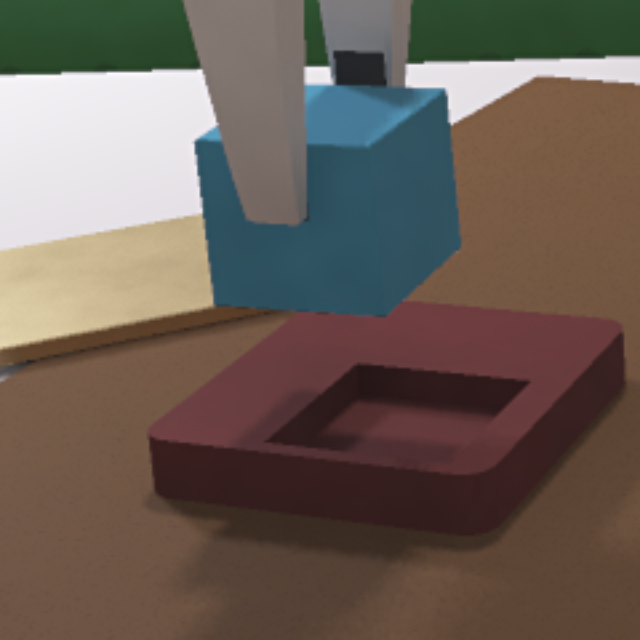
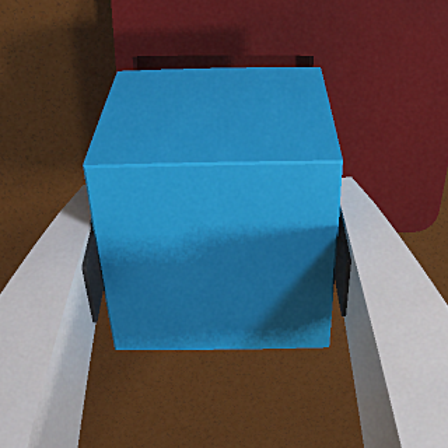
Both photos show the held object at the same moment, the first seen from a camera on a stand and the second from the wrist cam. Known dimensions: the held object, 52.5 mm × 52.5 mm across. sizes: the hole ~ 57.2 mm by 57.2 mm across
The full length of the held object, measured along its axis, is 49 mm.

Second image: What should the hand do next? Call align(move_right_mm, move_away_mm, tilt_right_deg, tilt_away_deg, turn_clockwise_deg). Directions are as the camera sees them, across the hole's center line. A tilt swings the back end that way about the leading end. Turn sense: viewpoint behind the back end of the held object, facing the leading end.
align(0.4, 15.5, 1, 1, 2)

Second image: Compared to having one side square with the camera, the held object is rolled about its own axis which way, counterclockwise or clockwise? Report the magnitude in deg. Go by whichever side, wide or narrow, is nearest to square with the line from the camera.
counterclockwise, 4°

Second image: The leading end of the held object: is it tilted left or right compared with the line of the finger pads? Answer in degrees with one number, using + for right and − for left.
1
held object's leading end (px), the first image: [340, 276]
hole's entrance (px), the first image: [400, 410]
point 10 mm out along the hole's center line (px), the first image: [398, 378]
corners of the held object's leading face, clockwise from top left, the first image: [214, 306], [299, 239], [461, 248], [386, 318]
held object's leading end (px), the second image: [221, 155]
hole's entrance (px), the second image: [223, 134]
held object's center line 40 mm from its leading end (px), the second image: [217, 242]
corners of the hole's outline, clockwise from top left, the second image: [132, 56], [313, 55], [304, 204], [143, 205]
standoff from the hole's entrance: 39.8 mm
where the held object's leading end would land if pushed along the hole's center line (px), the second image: [222, 92]
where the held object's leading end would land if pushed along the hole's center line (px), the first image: [352, 406]

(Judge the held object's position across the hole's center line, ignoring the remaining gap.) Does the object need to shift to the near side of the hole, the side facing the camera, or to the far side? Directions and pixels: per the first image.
near

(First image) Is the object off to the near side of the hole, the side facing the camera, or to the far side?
far
